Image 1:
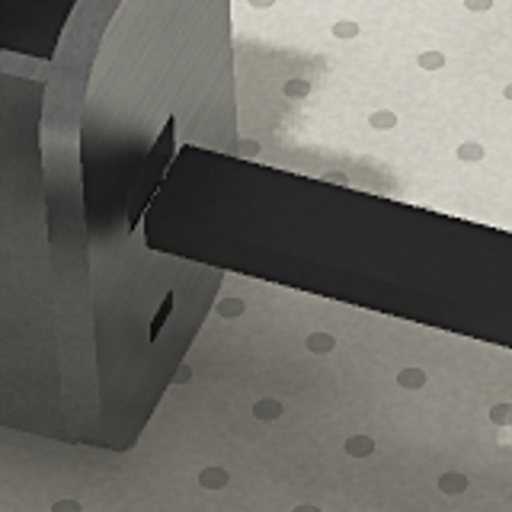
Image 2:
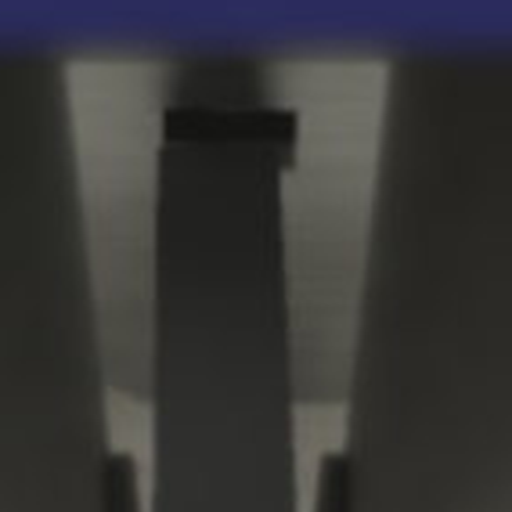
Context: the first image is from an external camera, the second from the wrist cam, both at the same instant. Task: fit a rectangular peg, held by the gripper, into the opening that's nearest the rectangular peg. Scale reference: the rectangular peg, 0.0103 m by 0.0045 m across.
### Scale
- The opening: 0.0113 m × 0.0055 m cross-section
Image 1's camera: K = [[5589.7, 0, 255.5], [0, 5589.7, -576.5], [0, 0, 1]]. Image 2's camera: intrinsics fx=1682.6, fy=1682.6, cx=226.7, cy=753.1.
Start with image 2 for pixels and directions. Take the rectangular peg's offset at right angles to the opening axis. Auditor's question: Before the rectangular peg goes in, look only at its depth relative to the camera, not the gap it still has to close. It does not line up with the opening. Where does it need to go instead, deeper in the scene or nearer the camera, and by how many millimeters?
Nearer the camera, 1.6 mm
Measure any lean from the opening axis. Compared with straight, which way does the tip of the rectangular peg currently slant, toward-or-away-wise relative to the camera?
Toward the camera
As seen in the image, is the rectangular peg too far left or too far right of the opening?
Too far left
